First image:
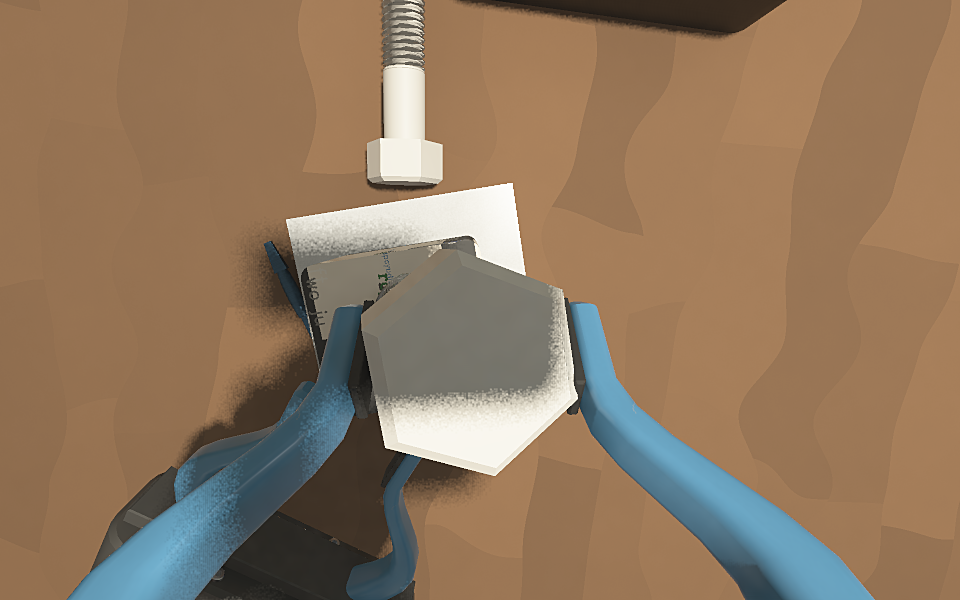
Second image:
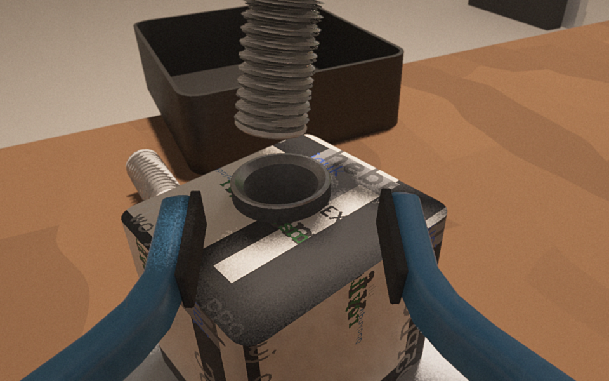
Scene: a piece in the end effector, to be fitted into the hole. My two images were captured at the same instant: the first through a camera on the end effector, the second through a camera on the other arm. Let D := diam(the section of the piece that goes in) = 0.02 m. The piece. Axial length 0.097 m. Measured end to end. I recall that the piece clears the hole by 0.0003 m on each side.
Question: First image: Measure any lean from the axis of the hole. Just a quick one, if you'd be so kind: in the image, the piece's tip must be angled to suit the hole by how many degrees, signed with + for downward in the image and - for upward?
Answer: -3.0°
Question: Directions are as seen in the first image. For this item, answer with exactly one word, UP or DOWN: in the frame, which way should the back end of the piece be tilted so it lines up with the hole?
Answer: DOWN
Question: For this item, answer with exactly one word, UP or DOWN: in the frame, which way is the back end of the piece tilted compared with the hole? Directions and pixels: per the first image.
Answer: UP
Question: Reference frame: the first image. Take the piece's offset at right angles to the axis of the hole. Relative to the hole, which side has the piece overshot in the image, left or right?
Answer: Right
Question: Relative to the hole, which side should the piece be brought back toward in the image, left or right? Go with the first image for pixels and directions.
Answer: Left
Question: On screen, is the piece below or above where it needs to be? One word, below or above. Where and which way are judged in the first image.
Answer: above
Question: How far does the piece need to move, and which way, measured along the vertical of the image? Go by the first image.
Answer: 6.3 mm toward the bottom
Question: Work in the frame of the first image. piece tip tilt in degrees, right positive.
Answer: -12.3
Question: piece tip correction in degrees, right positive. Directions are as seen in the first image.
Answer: 12.3
